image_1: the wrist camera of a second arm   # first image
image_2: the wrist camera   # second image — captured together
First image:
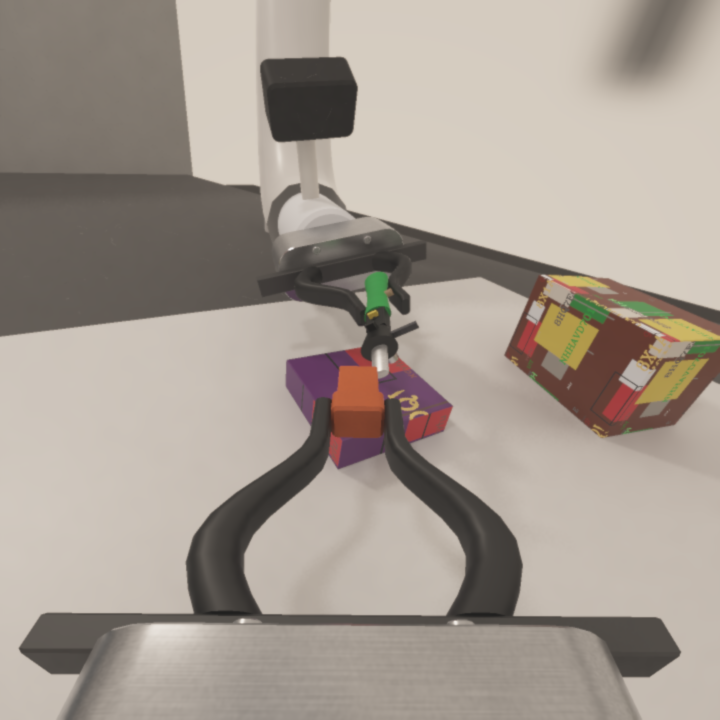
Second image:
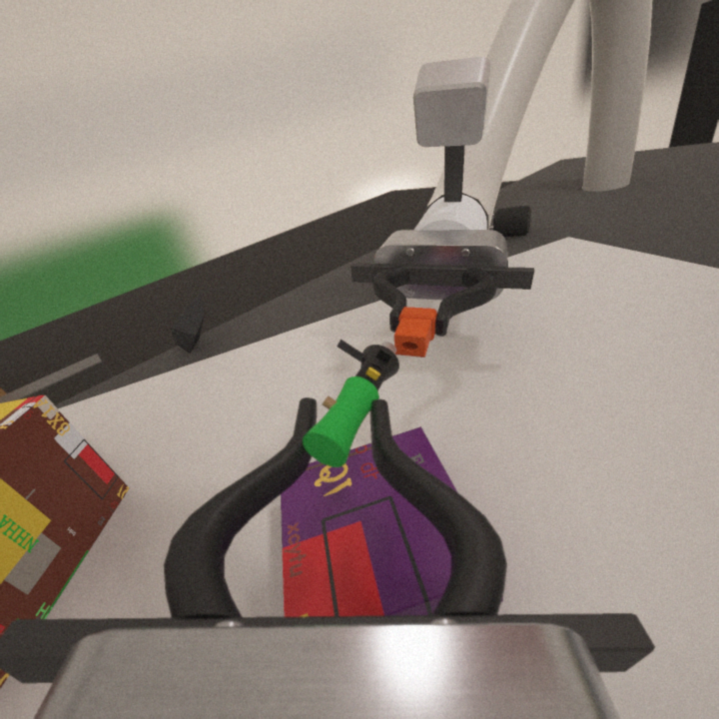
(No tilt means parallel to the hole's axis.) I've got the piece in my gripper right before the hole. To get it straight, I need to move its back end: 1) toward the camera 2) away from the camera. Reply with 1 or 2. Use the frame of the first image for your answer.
2

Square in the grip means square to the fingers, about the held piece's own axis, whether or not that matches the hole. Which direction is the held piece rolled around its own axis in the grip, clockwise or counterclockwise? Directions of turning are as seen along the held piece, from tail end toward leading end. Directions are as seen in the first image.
clockwise

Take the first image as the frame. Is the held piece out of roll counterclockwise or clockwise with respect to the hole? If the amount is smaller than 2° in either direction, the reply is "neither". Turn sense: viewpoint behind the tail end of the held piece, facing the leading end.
clockwise

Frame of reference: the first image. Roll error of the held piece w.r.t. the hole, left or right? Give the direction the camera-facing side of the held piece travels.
left

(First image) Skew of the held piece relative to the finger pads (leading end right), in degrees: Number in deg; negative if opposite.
-20

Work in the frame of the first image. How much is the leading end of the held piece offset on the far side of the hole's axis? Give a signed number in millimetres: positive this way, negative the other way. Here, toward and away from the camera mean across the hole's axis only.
+0.3
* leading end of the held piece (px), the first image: (380, 374)
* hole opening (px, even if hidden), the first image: (358, 377)
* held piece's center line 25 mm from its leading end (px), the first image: (378, 335)
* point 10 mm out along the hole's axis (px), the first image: (358, 363)
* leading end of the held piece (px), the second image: (389, 346)
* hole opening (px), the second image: (409, 346)
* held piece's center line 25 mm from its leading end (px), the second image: (374, 371)
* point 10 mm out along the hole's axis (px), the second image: (405, 358)
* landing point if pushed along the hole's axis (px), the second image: (390, 344)
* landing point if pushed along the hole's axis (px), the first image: (380, 377)
